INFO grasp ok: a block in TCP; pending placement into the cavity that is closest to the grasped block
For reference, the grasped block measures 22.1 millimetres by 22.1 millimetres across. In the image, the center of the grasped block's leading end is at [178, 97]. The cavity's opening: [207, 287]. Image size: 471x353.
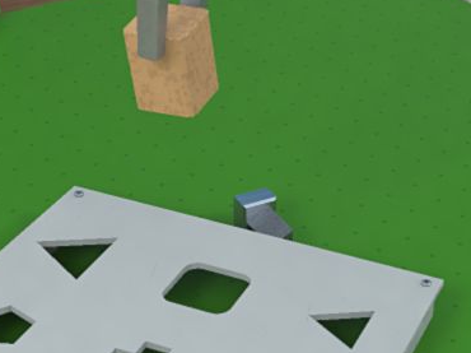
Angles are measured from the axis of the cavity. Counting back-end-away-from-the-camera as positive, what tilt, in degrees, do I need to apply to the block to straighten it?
3 degrees
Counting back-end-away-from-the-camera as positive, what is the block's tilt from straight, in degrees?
-3 degrees
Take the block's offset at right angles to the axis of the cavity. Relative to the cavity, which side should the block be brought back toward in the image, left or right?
Right
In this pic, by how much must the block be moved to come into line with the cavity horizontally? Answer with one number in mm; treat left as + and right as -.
-8.2 mm
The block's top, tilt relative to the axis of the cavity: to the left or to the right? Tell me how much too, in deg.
6° left
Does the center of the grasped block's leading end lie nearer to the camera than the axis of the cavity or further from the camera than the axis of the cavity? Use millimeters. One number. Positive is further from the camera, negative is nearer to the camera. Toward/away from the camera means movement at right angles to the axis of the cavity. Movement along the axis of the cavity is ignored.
+4.0
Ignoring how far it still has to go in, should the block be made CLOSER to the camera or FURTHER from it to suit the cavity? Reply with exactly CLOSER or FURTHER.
CLOSER
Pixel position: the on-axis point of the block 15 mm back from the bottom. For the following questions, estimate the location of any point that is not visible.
[172, 58]
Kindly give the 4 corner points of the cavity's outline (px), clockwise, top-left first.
[190, 260], [255, 277], [224, 317], [156, 298]
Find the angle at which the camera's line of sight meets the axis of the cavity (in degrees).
54
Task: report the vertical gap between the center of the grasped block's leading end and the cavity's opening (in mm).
77.9
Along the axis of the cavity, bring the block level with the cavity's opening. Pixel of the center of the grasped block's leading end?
[185, 282]
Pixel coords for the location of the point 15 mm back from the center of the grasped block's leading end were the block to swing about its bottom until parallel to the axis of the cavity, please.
[177, 56]
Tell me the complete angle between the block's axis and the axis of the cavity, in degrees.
7
